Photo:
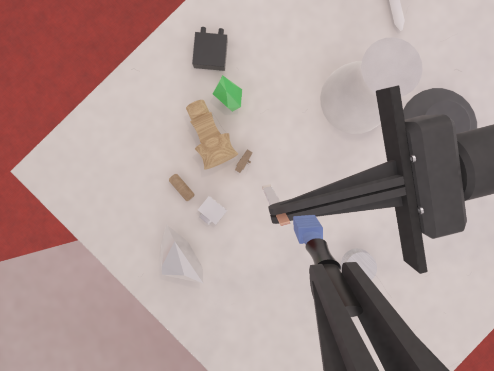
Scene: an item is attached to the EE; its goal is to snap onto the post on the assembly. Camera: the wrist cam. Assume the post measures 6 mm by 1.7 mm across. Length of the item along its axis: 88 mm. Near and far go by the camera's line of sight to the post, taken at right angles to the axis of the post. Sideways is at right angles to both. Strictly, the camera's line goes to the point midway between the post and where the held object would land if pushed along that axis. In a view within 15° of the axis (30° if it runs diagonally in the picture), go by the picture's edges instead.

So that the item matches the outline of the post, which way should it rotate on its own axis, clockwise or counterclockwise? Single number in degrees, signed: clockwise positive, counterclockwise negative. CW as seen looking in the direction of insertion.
-9.7
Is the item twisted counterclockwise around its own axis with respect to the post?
No
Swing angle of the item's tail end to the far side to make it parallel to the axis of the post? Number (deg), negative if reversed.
-1.6
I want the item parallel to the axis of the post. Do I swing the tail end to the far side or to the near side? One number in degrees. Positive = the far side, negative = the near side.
-1.6
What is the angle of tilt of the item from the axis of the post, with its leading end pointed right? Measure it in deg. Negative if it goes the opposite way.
3.0
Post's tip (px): (285, 223)
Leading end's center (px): (304, 222)
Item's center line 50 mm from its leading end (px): (324, 260)
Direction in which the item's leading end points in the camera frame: [-0.01, -0.24, 0.97]
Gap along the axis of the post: 1.2 mm
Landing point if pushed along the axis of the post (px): (303, 221)
